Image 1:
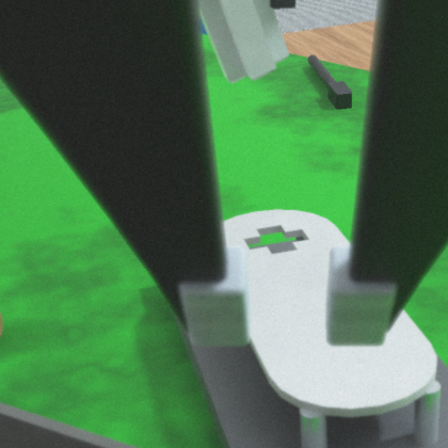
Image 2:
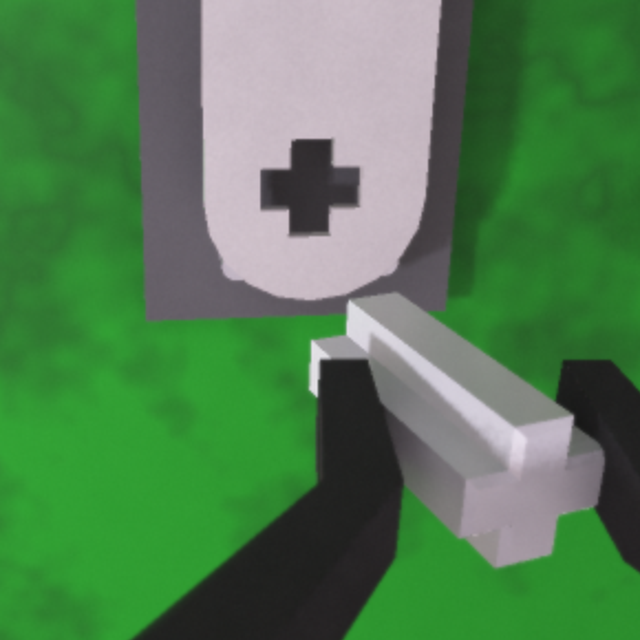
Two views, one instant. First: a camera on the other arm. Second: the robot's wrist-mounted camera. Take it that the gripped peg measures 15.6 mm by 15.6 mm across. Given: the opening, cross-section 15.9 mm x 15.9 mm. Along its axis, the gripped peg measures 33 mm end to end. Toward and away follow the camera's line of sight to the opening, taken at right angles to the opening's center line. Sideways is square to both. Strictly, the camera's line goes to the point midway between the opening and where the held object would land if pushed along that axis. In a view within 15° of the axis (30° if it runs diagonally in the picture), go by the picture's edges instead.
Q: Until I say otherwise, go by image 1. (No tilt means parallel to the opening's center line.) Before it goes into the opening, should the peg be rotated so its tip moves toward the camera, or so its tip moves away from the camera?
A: It should be rotated so its tip moves toward the camera.
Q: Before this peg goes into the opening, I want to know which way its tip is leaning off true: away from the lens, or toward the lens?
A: Away from the lens
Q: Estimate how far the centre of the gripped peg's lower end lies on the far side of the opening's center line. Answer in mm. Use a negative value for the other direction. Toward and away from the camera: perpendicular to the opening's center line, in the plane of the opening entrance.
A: 7.9
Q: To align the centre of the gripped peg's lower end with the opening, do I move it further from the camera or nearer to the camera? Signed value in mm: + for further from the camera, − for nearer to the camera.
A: -7.9
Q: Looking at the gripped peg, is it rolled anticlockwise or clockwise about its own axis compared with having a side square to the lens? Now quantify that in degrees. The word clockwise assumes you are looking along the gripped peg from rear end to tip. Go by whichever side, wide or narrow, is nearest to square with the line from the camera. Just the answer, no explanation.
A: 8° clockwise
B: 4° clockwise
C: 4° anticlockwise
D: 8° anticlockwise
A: D
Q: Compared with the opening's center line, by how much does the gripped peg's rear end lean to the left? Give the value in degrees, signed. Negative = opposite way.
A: 17
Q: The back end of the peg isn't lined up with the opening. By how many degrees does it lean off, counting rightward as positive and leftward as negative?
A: -17°
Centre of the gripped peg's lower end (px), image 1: [257, 68]
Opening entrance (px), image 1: [276, 239]
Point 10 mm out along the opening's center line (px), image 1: [274, 202]
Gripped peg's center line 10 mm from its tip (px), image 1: [242, 28]
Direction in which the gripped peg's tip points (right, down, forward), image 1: [0.33, 0.73, 0.60]
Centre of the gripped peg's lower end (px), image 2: [365, 352]
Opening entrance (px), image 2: [311, 188]
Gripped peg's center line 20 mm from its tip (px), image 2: [459, 431]
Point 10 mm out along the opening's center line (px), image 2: [322, 208]
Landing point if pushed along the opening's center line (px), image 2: [310, 237]
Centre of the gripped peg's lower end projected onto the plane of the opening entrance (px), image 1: [267, 226]
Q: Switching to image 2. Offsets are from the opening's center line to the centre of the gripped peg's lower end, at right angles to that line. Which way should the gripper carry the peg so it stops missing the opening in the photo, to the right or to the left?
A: It should carry it to the right.
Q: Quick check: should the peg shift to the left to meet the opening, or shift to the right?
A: It should shift to the right.
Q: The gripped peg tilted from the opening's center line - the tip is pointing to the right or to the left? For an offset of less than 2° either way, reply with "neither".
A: Left
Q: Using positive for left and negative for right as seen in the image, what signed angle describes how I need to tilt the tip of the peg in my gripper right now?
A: -15°
